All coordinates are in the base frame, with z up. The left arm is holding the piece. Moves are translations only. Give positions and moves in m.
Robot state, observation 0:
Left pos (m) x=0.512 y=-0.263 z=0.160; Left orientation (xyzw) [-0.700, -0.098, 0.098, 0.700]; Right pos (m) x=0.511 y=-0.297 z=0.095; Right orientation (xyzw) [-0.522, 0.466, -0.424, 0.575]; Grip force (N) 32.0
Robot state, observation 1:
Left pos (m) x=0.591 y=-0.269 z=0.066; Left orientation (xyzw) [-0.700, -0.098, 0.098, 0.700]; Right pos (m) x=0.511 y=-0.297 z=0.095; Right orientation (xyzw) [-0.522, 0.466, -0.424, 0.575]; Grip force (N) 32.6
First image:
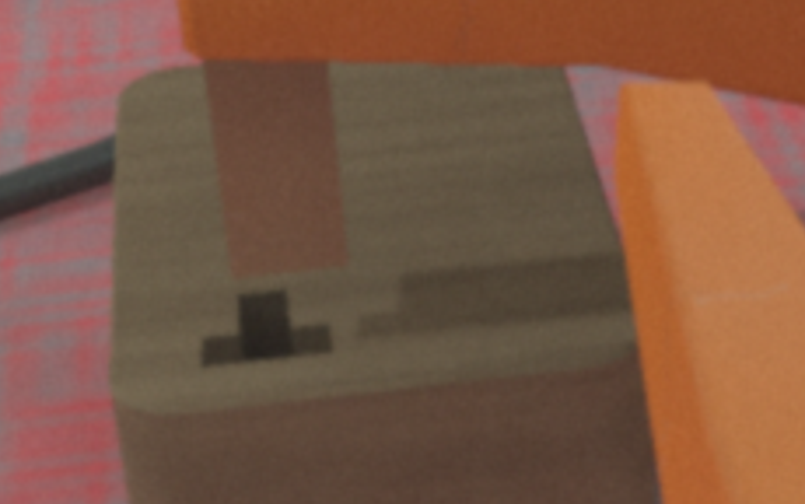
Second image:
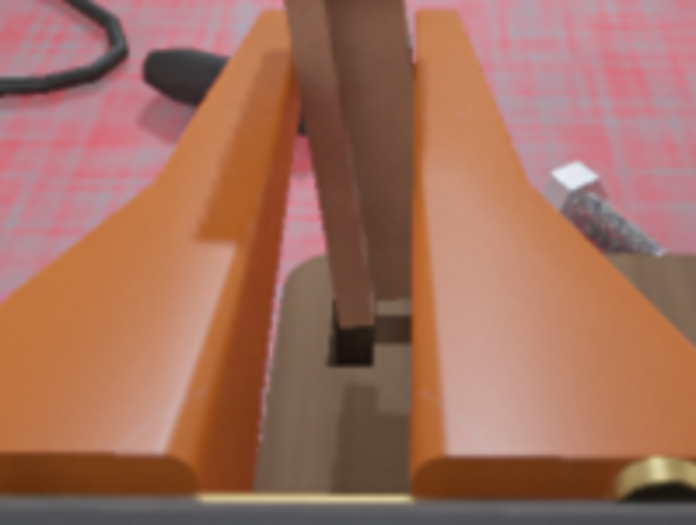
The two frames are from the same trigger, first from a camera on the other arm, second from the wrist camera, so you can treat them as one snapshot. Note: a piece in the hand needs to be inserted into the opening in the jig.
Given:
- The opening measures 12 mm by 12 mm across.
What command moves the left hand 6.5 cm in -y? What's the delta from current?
x=0.000 y=-0.065 z=0.000

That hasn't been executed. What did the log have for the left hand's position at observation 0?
x=0.512 y=-0.263 z=0.160
